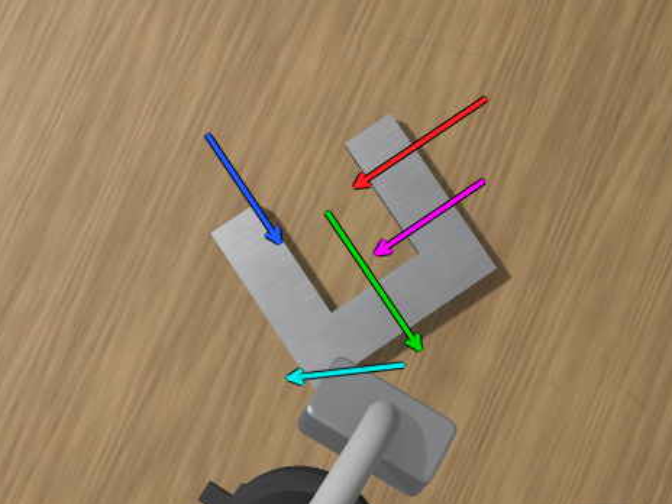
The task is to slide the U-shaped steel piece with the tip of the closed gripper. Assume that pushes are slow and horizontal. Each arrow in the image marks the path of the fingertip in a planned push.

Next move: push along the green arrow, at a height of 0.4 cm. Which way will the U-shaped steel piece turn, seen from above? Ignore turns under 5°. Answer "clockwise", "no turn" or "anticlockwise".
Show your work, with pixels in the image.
The push goes from (327, 213) to (419, 348).
In the image, it goes mostly down.
The center of mass is at (362, 263).
The push's line passes through the center of mass.
Pushing down, through the center of mass, slides it with almost no turn.
Answer: no turn
